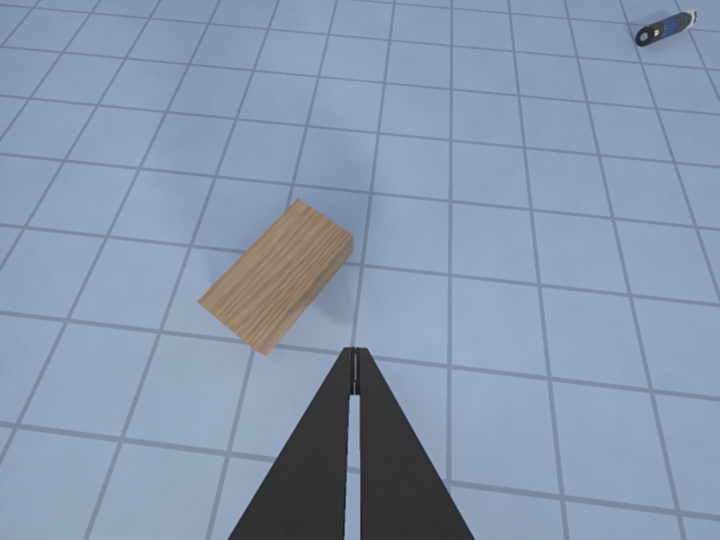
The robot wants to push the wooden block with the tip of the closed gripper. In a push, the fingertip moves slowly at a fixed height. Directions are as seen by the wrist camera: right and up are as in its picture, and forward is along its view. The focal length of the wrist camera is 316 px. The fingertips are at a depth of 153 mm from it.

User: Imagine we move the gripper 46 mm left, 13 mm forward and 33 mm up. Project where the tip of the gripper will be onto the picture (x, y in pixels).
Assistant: (268, 282)

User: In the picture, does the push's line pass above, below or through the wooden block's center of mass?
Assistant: Below it

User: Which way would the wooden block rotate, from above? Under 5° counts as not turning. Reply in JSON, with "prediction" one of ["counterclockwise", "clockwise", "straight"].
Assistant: {"prediction": "clockwise"}

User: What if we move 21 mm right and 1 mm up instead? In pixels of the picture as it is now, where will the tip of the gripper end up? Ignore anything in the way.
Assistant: (398, 349)

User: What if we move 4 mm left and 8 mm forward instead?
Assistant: (348, 346)

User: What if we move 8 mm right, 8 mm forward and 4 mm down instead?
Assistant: (371, 354)

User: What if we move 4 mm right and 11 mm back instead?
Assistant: (364, 356)

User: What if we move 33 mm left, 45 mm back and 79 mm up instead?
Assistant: (257, 153)
